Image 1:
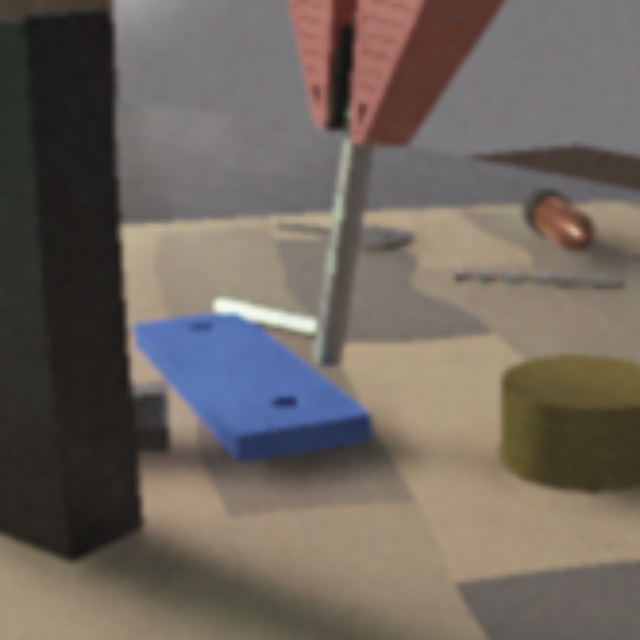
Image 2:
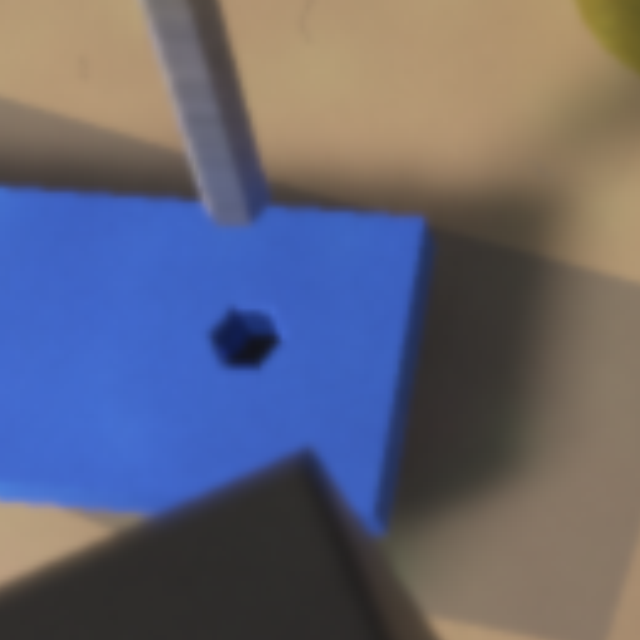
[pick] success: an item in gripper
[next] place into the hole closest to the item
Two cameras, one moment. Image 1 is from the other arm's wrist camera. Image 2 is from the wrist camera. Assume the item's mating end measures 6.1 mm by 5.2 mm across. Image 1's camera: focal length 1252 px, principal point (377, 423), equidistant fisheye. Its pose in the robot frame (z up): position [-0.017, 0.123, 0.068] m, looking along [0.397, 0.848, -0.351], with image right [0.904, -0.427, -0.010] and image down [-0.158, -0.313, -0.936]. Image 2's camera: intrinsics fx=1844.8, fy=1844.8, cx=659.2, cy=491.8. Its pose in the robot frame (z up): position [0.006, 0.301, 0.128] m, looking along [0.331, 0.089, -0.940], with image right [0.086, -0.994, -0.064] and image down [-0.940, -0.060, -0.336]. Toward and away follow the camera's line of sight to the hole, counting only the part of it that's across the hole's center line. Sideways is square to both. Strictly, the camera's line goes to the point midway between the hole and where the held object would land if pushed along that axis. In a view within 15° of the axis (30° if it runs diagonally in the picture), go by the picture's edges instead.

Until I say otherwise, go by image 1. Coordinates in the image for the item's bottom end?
(327, 362)
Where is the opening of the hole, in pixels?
(286, 402)
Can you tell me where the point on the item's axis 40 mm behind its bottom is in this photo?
(354, 175)
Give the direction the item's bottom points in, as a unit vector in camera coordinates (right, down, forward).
[-0.15, 0.92, 0.36]
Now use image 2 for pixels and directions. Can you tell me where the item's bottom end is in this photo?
(237, 203)
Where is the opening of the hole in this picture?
(246, 337)
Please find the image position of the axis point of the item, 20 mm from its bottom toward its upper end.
(193, 50)
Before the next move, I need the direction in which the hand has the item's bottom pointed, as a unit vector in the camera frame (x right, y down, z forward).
[-0.03, 0.45, 0.89]
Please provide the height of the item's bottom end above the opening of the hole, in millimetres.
7 mm
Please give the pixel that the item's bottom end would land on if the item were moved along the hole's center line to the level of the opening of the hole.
(259, 241)
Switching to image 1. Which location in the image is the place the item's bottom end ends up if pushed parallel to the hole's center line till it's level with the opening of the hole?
(327, 394)
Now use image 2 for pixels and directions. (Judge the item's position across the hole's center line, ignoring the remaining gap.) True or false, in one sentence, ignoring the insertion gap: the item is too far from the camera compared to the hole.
True, it is too far from the camera.
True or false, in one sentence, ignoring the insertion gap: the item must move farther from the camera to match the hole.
False, it must not move farther from the camera.
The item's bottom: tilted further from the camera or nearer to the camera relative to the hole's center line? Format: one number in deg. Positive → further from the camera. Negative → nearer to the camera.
-3
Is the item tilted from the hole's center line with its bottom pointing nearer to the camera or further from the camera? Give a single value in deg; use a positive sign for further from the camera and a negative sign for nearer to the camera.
-3
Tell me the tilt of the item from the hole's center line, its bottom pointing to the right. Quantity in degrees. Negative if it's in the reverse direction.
-9
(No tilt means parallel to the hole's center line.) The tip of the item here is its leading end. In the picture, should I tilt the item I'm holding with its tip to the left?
No
